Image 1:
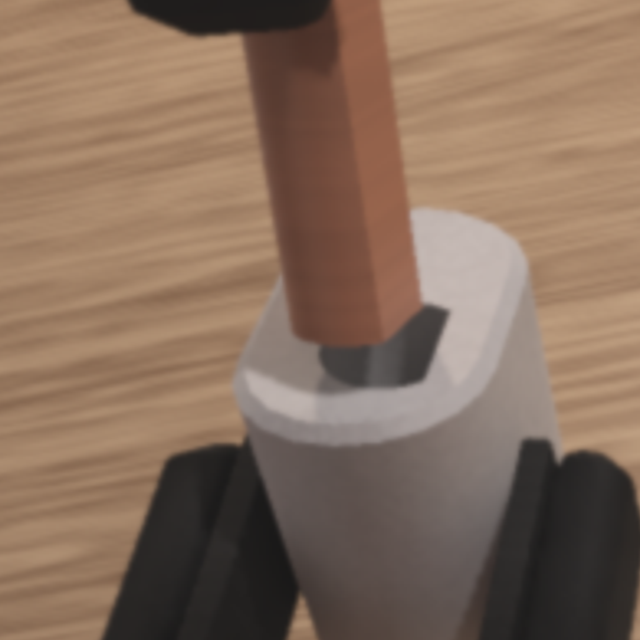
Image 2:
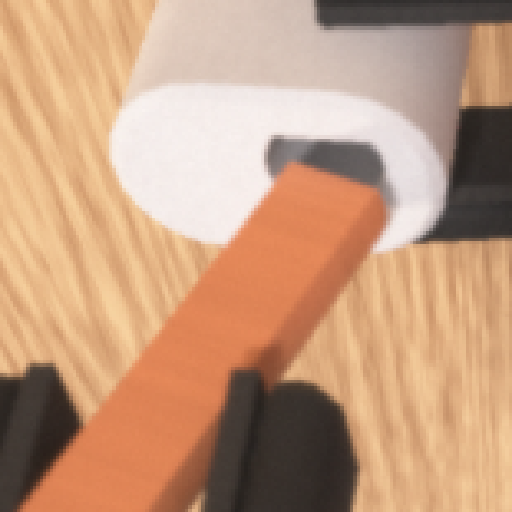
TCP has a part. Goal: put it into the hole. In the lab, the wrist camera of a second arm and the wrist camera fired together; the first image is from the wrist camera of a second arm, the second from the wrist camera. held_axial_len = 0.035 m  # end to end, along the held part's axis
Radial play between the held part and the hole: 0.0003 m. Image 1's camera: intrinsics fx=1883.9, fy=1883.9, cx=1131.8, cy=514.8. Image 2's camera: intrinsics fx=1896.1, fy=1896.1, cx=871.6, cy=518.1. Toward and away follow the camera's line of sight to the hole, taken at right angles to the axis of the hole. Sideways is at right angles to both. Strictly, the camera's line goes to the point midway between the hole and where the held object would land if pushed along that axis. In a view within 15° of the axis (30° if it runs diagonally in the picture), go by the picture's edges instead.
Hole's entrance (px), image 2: (325, 167)
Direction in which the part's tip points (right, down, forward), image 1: [-0.03, 0.91, 0.42]
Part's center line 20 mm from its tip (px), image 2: (197, 388)

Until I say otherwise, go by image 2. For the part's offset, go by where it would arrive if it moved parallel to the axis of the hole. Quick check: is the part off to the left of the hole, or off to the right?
It's off to the right.

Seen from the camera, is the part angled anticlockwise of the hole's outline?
No
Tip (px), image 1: (364, 322)

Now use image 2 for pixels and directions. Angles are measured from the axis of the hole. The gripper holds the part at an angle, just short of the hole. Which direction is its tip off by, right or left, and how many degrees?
Right, 17 degrees

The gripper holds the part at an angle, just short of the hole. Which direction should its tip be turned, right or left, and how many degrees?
Left, 17 degrees

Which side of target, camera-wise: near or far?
Far.

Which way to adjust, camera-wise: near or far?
Near.
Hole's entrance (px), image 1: (394, 344)
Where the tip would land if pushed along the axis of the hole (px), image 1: (373, 353)
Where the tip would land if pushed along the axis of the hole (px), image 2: (340, 179)
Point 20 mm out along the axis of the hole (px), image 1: (317, 45)
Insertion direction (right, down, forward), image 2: [-0.04, -0.76, 0.65]
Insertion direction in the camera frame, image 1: [-0.06, 0.73, 0.68]
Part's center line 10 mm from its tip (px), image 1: (339, 156)
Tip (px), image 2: (335, 199)
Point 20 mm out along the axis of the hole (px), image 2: (279, 363)

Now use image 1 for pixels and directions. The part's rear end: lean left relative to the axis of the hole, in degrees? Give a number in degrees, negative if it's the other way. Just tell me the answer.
-6

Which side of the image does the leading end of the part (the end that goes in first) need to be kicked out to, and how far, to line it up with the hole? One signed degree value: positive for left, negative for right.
-6°
